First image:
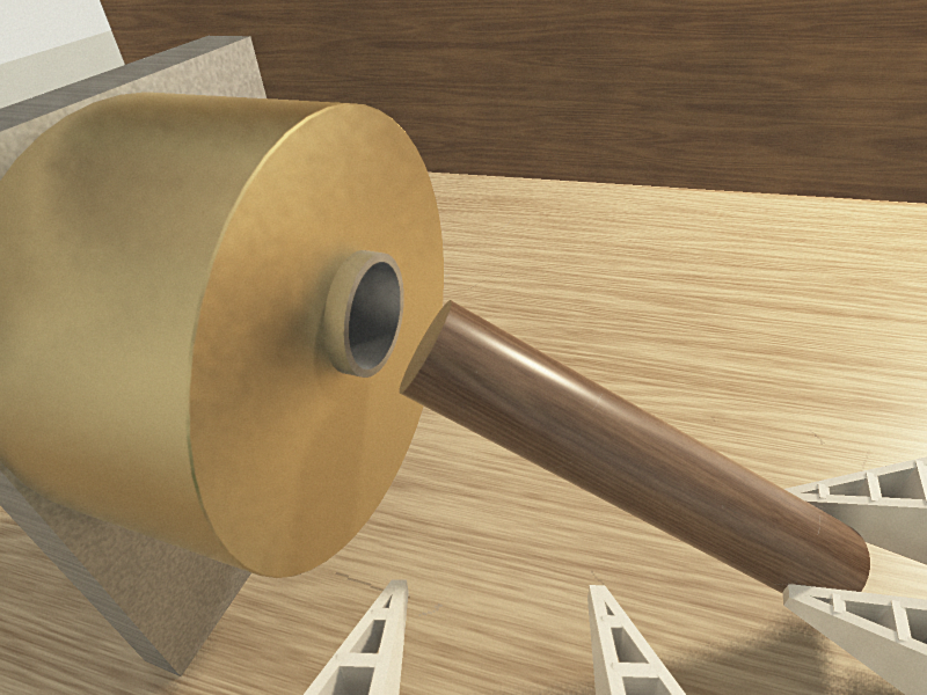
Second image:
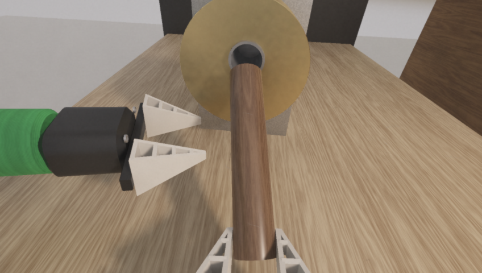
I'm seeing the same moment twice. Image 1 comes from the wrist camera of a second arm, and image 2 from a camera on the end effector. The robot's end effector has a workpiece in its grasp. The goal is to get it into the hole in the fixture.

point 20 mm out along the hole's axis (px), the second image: (244, 69)
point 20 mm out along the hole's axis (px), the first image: (462, 331)
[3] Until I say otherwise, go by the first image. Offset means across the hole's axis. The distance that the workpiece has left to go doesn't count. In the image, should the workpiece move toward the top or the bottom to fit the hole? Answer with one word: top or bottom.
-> top
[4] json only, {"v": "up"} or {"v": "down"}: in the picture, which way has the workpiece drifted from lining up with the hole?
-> {"v": "down"}
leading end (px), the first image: (424, 346)
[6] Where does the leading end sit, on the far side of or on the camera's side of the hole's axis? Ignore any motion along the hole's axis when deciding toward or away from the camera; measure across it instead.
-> far side
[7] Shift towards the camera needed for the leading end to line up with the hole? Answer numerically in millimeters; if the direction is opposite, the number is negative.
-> 5
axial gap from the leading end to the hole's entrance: 11 mm
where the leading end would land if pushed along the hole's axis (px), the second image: (246, 69)
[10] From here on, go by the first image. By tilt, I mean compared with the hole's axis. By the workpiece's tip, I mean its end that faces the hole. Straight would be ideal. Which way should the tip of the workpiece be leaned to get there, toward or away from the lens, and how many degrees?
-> Away from the lens, 29°
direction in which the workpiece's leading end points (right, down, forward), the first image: [-0.86, -0.48, -0.18]
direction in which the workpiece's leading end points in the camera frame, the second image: [-0.04, -0.93, 0.37]
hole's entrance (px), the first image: (376, 316)
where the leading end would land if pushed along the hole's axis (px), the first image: (381, 338)
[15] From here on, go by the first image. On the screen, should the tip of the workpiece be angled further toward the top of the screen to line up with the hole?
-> No
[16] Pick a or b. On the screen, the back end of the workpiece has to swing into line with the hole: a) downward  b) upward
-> b
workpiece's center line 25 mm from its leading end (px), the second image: (247, 104)
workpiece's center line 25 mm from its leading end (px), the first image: (520, 398)
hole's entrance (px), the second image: (246, 60)
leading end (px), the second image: (245, 74)
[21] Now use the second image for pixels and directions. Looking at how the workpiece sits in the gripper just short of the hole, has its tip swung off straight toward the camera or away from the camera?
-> Its tip has swung 31° toward the camera.
